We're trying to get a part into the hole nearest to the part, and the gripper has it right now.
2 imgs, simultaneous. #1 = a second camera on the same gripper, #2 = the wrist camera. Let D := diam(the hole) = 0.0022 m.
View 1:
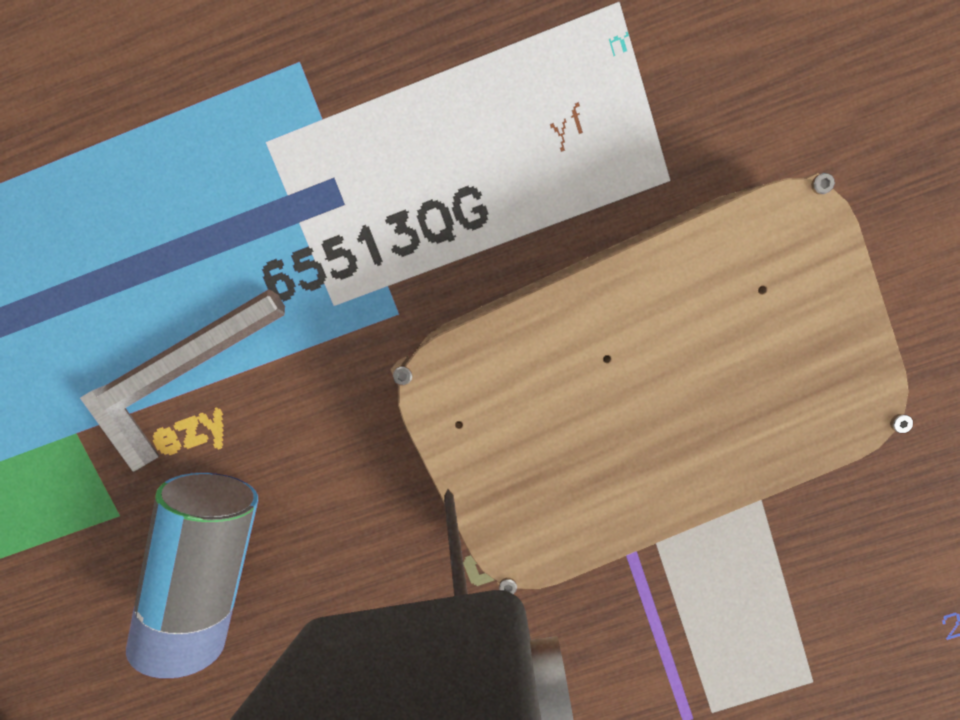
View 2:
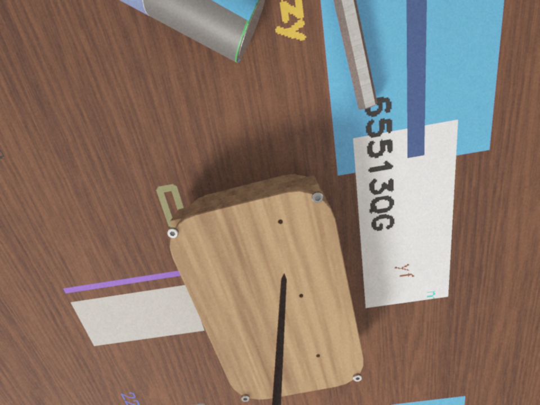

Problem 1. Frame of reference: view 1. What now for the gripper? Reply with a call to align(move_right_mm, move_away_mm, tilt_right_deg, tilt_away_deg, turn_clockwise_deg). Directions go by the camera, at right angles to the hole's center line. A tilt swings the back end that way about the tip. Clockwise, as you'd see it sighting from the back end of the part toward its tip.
align(0.4, -0.2, -7, -3, 0)
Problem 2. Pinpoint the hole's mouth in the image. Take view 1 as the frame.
(458, 425)
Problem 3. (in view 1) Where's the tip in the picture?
(447, 489)
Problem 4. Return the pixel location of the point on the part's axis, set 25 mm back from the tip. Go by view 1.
(458, 576)
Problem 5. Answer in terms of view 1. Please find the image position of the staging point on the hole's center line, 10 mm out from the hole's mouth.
(457, 438)
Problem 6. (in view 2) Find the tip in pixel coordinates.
(284, 273)
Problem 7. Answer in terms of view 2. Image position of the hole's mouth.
(280, 221)
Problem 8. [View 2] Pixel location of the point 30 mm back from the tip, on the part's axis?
(278, 365)
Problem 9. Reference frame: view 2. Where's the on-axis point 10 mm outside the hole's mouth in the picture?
(281, 232)
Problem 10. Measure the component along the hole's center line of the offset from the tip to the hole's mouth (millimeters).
37.9 mm
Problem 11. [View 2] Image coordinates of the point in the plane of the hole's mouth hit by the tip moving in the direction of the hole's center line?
(280, 220)
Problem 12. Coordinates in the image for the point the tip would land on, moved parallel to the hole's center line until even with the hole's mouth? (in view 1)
(456, 425)
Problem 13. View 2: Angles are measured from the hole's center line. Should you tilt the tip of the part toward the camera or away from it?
away
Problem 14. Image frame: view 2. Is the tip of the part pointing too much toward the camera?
Yes
